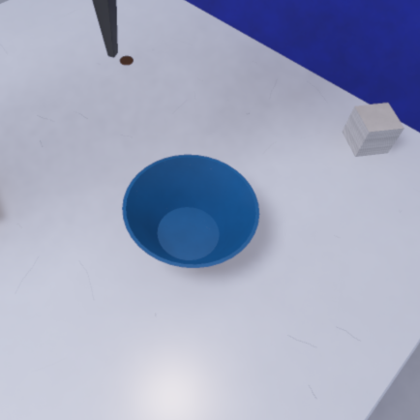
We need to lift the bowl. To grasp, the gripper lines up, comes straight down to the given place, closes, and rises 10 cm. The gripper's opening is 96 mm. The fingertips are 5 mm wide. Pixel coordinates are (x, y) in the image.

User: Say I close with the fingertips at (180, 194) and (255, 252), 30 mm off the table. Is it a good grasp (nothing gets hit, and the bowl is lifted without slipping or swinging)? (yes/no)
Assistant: no
